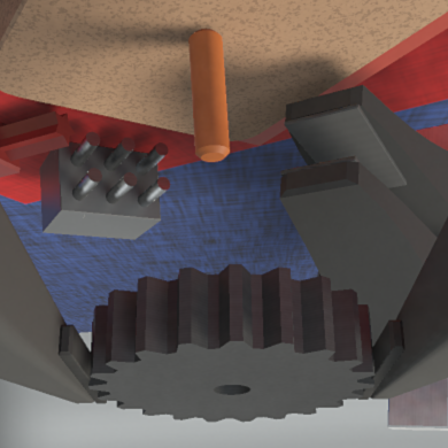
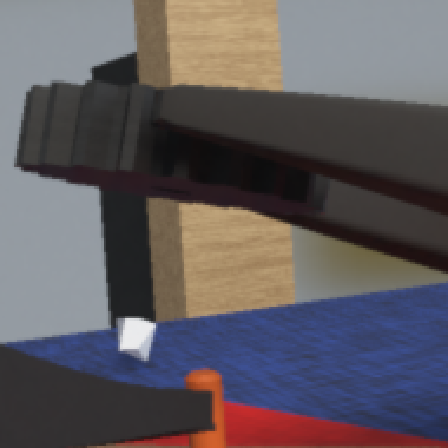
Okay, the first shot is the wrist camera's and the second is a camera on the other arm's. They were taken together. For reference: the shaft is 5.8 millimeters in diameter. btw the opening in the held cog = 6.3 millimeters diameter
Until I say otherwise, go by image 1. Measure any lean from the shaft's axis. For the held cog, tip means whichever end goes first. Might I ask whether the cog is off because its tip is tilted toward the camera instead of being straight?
No

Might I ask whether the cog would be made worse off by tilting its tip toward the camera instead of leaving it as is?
No

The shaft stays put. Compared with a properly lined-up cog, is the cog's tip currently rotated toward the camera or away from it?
The tip is rotated 14° away from the camera.

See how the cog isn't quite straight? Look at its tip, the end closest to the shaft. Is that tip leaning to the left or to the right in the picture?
Right

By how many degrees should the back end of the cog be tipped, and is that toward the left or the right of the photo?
3°, toward the right.

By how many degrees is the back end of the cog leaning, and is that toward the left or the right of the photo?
3°, toward the left.

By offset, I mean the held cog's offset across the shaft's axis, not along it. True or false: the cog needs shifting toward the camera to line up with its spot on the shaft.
True

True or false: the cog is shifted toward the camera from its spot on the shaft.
False

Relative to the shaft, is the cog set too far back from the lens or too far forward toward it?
Too far back from the lens, 3.5 mm.

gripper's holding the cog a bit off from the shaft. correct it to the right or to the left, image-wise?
to the left

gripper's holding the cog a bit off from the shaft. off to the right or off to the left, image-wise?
to the right
